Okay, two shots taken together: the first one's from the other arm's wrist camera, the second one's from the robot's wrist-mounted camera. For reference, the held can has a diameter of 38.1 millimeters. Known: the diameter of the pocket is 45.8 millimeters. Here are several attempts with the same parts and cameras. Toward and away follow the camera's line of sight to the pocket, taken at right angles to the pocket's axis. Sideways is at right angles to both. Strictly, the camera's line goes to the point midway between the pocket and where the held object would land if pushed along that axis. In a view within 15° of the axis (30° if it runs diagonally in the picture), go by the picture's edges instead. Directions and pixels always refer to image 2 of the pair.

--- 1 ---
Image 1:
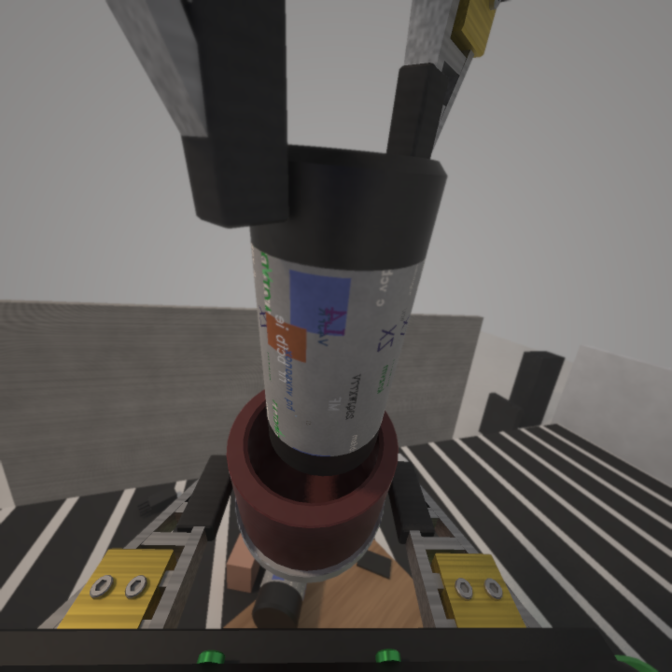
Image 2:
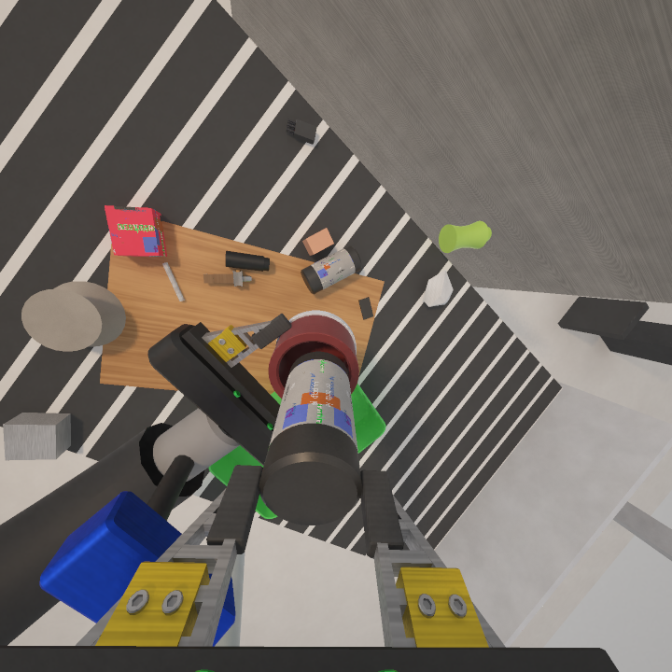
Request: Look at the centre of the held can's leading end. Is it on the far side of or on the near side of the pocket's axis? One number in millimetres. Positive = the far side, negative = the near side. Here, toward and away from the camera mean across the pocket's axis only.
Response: 0.9
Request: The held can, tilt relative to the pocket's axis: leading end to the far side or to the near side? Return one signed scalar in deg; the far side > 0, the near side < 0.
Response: 0
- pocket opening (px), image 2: (313, 374)

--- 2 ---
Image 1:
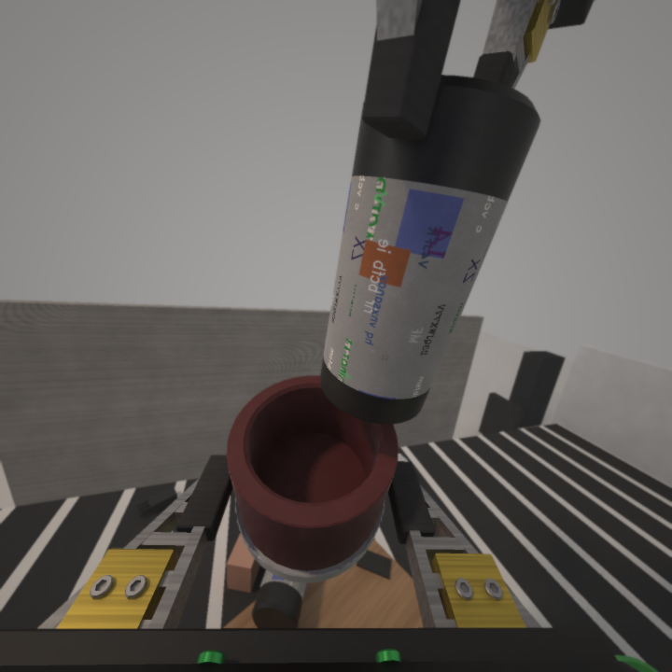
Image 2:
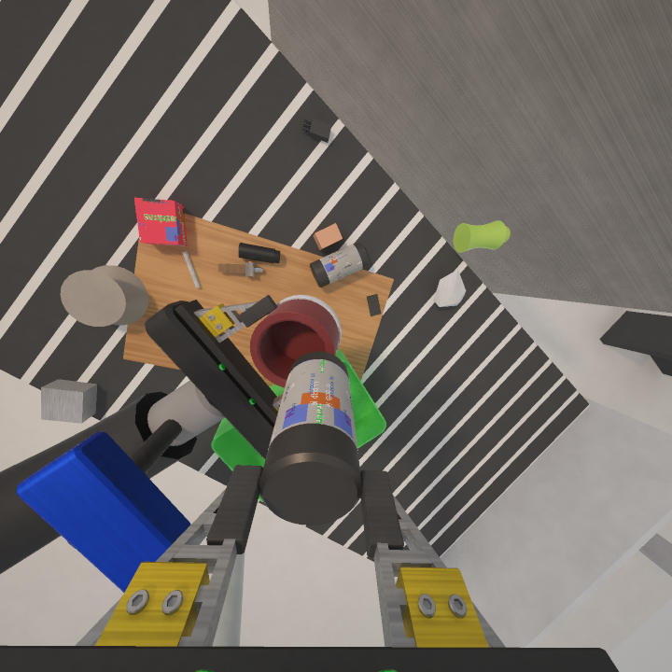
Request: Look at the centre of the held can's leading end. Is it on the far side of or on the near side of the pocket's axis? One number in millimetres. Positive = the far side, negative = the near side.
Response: 1.6
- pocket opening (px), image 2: (291, 353)

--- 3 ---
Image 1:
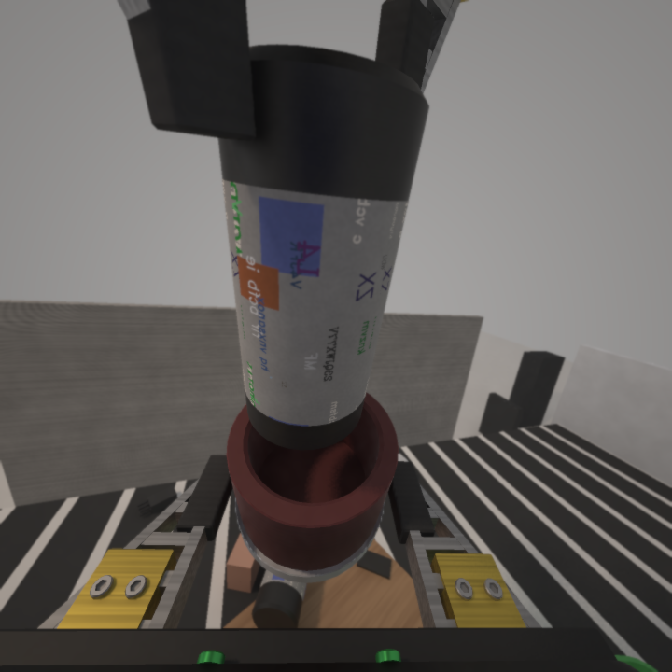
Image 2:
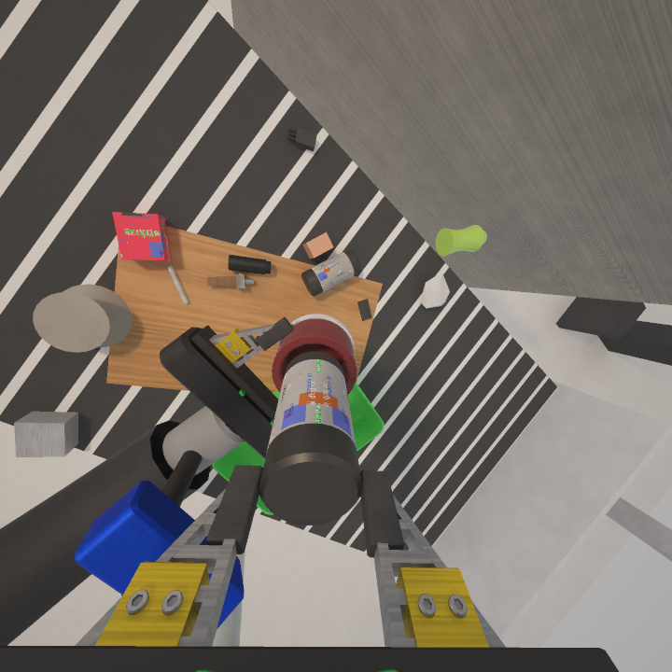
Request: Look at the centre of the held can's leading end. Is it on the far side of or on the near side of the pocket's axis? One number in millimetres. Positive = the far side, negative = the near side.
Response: -5.1
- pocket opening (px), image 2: (314, 374)

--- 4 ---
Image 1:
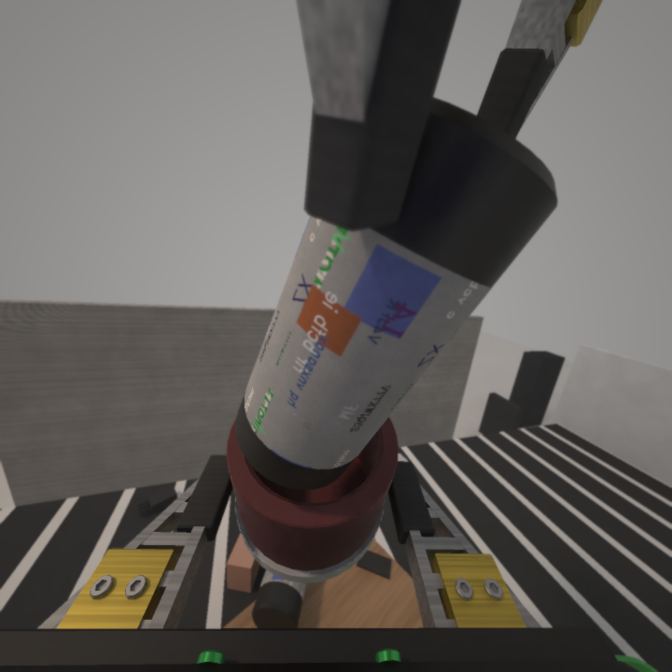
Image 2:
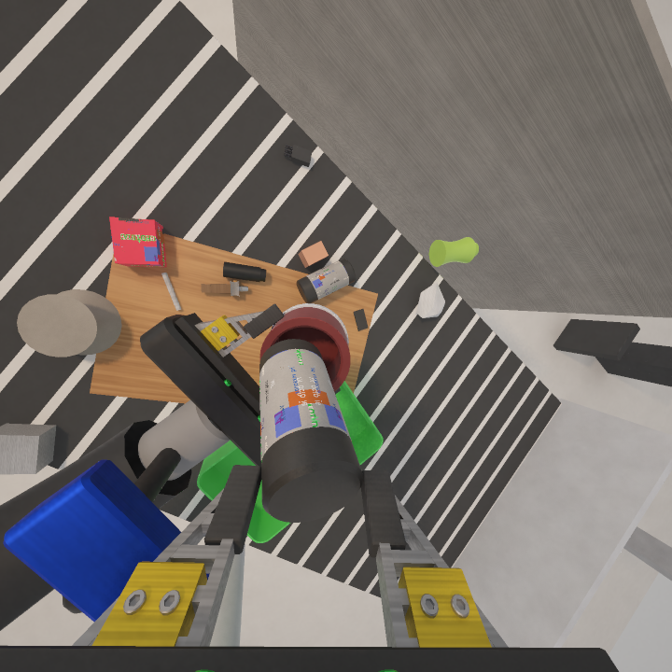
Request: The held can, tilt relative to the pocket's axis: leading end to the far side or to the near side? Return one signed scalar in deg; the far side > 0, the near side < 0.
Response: -11
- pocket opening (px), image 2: (305, 361)
